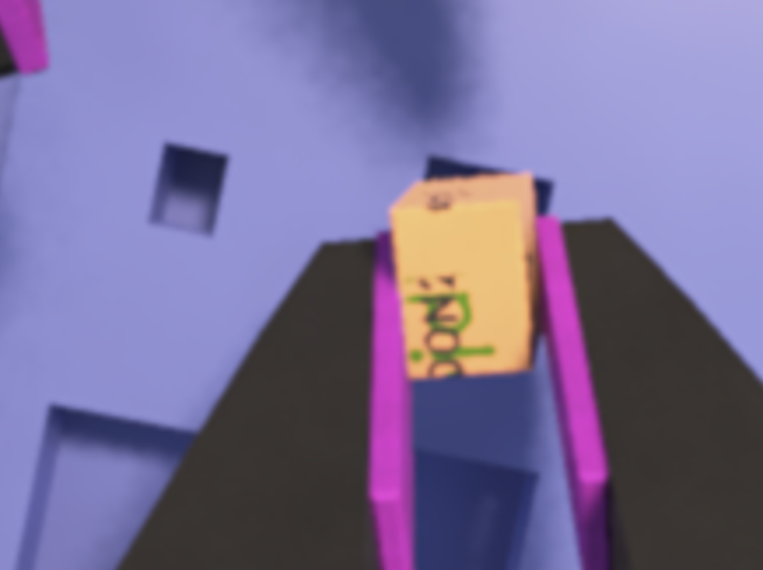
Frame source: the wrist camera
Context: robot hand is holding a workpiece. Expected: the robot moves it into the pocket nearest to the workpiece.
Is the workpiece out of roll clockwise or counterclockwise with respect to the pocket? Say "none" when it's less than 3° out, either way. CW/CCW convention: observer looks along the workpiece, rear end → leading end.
counterclockwise
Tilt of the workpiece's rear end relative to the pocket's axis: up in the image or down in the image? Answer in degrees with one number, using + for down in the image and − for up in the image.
7
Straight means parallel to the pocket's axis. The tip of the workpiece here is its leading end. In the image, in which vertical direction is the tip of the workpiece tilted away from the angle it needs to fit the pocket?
Up
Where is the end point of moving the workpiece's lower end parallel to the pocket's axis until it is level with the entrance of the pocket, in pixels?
(475, 246)
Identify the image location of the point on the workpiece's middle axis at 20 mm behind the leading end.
(462, 290)
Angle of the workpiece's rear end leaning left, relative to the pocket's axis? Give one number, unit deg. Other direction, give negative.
8
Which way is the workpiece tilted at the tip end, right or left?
Right
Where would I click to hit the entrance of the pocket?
(475, 248)
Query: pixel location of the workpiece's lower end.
(481, 252)
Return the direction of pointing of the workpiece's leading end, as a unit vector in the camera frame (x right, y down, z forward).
[0.06, -0.16, 0.98]
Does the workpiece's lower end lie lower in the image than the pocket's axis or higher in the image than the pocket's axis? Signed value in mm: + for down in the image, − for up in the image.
-0.3
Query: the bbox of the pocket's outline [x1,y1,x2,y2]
[394, 154, 555, 342]
